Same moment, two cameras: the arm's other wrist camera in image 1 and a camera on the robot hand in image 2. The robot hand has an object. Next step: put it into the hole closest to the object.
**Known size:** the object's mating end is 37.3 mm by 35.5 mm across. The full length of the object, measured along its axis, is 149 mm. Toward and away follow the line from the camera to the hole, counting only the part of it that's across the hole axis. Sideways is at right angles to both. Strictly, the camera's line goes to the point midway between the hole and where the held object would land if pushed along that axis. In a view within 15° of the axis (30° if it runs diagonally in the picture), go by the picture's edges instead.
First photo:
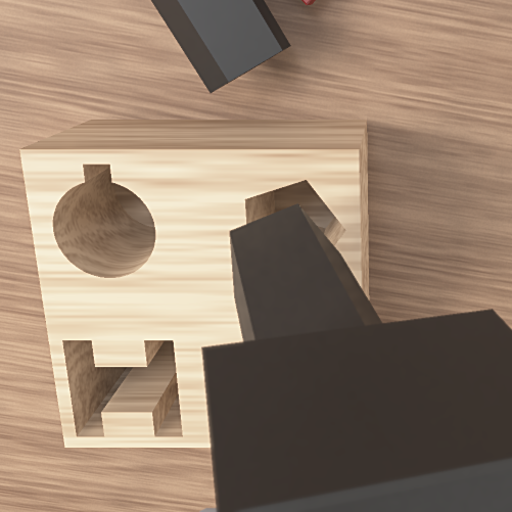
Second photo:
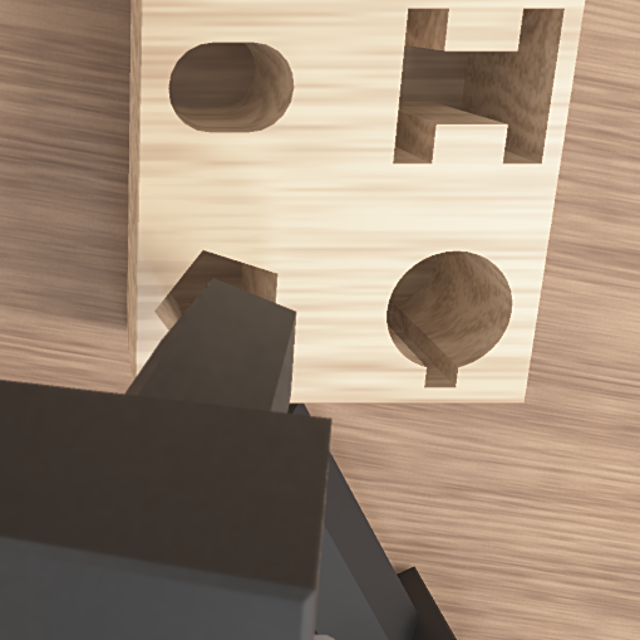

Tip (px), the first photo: (281, 259)
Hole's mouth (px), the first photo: (291, 230)
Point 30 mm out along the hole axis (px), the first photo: (278, 258)
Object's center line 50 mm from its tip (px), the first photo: (308, 328)
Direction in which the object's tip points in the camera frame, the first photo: [-0.29, -0.31, 0.91]
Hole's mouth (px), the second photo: (221, 311)
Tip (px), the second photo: (233, 347)
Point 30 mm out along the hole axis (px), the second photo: (236, 348)
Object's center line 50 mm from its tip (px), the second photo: (200, 422)
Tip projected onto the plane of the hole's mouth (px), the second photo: (217, 310)
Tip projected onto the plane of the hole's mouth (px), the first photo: (294, 230)
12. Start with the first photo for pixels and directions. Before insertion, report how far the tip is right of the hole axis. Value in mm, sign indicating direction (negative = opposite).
1
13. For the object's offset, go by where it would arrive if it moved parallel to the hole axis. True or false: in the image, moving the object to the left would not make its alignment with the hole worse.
True
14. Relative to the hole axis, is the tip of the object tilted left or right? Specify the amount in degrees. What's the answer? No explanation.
Left, 16°
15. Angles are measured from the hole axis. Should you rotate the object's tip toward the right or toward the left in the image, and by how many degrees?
Toward the right, 16°
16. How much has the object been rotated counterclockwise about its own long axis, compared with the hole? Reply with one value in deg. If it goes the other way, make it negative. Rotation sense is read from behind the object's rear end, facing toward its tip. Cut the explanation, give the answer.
0
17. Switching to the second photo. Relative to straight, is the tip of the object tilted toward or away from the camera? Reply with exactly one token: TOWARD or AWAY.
AWAY
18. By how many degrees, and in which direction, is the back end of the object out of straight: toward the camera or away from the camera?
9°, toward the camera
